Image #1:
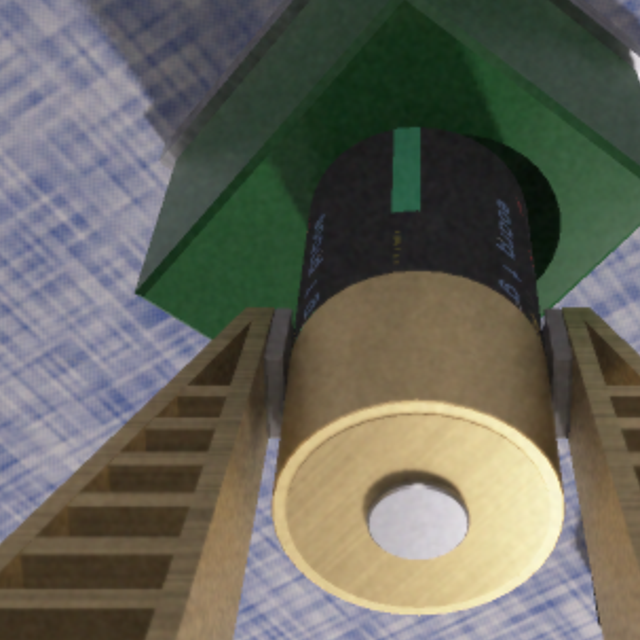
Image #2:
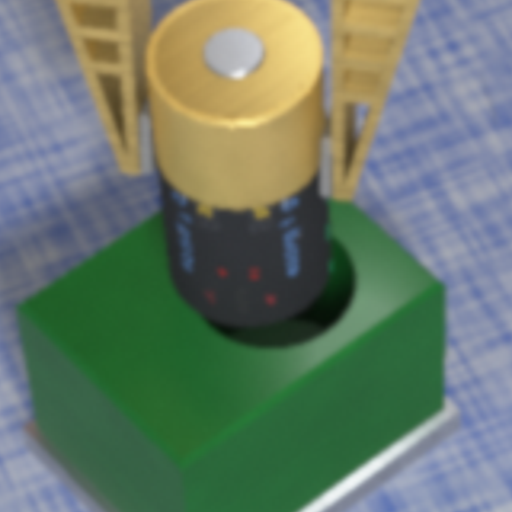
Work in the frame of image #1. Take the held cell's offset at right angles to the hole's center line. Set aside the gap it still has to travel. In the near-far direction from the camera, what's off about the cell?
It's too near the camera.

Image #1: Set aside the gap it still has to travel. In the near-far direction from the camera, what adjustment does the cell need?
Move it farther from the camera.

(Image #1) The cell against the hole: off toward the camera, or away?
toward the camera

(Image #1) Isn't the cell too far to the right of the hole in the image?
No

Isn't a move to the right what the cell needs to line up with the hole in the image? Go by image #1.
Yes

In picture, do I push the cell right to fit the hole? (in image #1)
Yes
